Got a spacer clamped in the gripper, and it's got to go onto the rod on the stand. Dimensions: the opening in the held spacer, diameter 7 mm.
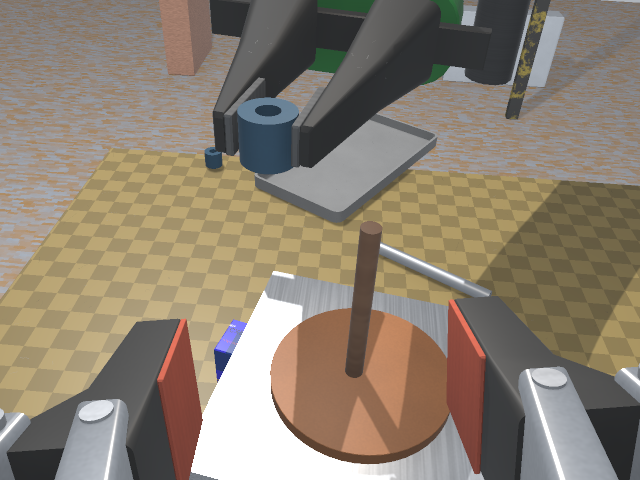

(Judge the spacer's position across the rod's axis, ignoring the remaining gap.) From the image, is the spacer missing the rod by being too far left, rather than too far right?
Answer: Yes

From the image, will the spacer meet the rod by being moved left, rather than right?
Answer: No

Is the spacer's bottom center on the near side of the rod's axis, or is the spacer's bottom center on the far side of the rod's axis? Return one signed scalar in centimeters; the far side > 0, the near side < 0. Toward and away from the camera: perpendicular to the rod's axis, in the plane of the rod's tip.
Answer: +0.87

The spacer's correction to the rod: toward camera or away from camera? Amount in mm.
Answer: Toward camera, 8.7 mm.

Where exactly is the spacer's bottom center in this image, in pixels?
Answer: (268, 159)

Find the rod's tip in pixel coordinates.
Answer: (371, 227)

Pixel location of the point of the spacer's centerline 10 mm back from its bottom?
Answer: (268, 127)

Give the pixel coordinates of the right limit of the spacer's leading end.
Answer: (297, 161)

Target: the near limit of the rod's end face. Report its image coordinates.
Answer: (371, 234)

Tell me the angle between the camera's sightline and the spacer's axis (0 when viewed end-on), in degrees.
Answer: 60°

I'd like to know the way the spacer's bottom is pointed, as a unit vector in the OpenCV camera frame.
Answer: [-0.04, 0.78, 0.62]

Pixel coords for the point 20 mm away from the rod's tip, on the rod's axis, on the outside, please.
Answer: (378, 166)

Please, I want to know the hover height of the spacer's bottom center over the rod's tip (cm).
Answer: 1.53 cm

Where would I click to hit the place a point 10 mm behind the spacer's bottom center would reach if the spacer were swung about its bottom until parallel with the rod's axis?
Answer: (268, 127)

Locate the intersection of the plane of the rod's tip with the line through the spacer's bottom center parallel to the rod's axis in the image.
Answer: (269, 205)
